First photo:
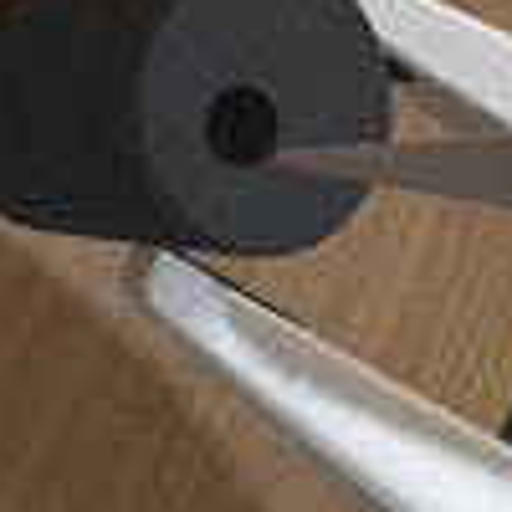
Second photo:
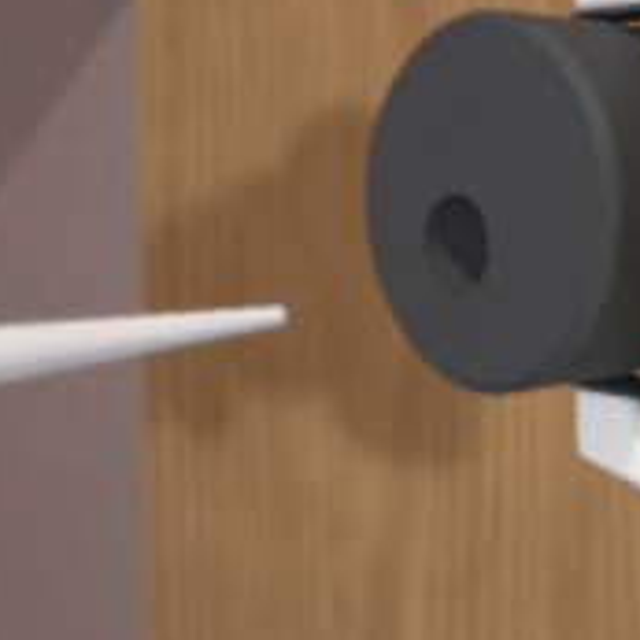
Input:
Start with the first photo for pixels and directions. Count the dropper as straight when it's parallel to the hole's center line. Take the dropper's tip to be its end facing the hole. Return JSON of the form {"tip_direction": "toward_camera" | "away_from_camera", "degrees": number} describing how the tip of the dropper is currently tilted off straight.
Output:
{"tip_direction": "away_from_camera", "degrees": 5}

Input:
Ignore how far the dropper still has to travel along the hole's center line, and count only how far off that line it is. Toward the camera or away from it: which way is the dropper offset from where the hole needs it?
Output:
Toward

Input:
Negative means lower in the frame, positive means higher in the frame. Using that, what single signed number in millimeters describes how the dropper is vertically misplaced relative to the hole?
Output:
-4 mm

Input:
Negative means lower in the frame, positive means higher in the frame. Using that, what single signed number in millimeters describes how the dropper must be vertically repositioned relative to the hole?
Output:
+4 mm

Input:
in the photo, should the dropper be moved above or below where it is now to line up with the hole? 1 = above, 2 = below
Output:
1
